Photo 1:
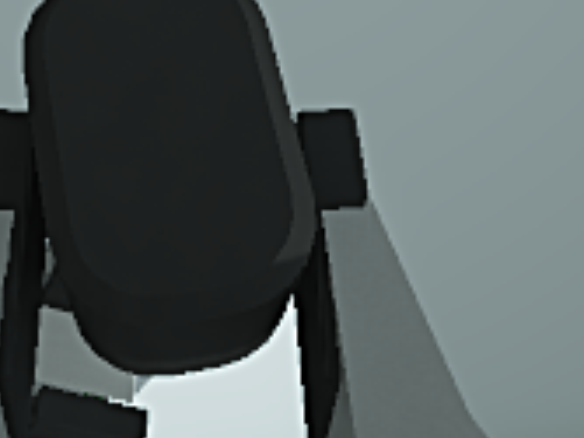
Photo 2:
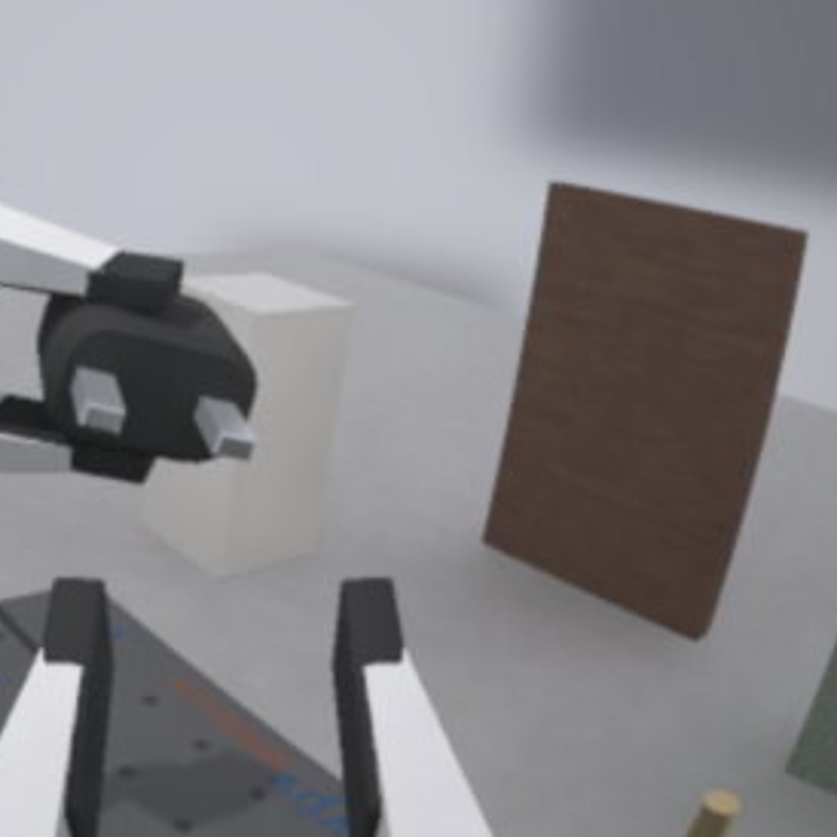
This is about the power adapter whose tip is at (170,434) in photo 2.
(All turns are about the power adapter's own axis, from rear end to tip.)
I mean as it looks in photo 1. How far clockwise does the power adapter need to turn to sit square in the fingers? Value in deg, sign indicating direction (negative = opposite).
10.7

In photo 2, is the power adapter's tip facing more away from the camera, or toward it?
Toward

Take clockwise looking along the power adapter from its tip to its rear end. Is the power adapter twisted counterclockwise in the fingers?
No
